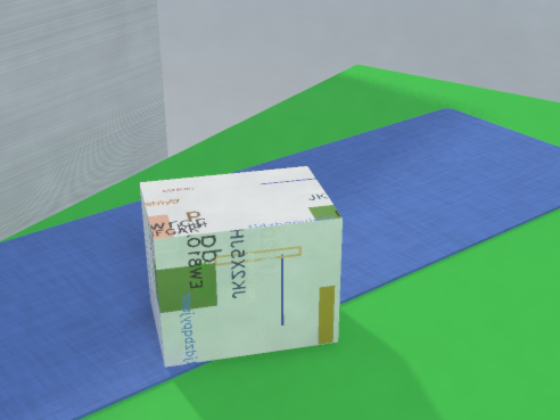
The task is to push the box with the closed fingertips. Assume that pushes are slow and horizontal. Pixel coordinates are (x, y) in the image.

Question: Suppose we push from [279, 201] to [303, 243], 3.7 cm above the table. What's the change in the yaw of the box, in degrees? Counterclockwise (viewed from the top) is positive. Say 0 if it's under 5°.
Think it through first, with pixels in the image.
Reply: In the image, it goes mostly down.
The center of mass is at [239, 262]. Projected to the push's height, it's at [239, 267].
The push's line passes right of the center of mass.
Pushing down, right of the center of mass, turns it clockwise.
Answer: -38
